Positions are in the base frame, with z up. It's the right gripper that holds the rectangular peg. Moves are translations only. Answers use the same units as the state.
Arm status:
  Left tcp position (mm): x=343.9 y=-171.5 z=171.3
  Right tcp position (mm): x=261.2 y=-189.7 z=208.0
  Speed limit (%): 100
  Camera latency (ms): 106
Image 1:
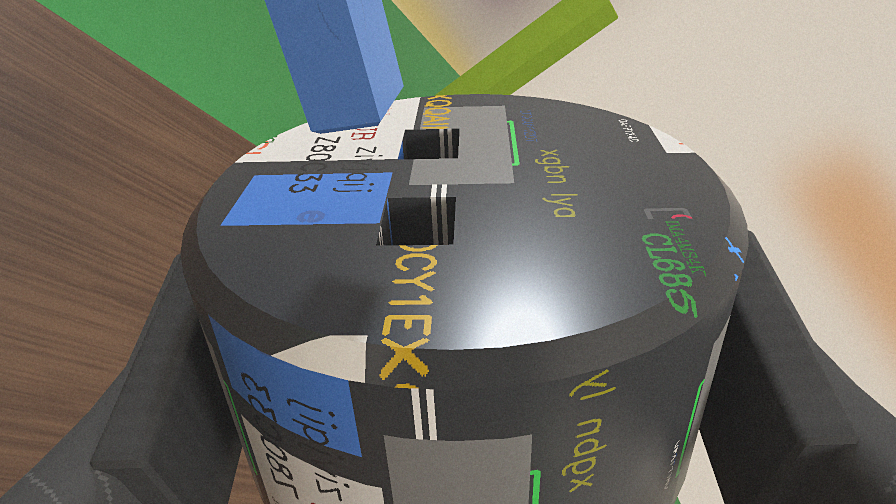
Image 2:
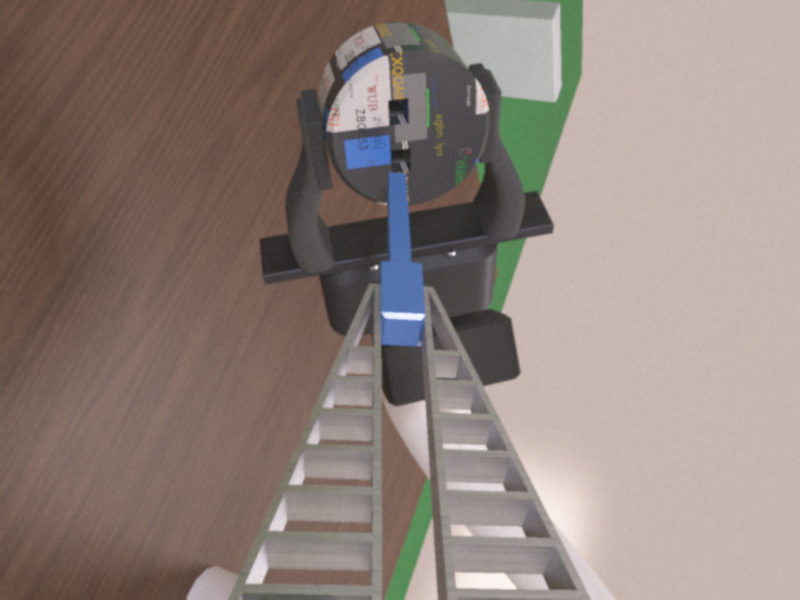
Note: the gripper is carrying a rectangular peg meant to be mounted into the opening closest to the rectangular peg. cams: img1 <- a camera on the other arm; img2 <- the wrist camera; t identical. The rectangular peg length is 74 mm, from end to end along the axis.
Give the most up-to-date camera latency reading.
106 ms

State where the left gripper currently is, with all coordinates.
x=343.9 y=-171.5 z=171.3

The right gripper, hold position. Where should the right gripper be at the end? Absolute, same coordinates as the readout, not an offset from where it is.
x=261.2 y=-189.7 z=208.0
